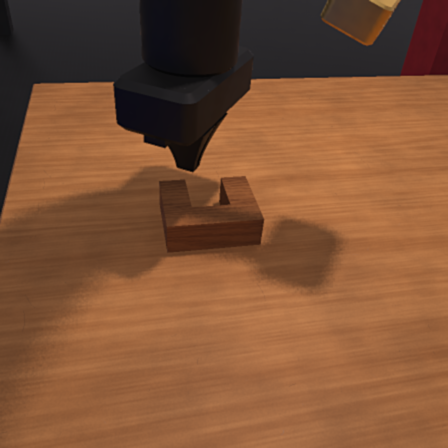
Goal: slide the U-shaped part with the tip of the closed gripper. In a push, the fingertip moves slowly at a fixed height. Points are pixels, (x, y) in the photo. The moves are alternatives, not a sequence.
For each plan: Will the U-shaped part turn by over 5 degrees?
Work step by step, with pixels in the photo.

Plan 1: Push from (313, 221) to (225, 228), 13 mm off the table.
Center of mass: (209, 215)
Looking along the push, its line passes 19 mm left of the center of mass.
Pushing on the left turns it clockwise.
Answer: Yes.

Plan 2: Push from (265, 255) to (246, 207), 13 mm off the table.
Center of mass: (209, 215)
Looking along the push, its line passes 30 mm right of the center of mass.
Pushing on the right turns it counterclockwise.
Answer: Yes.
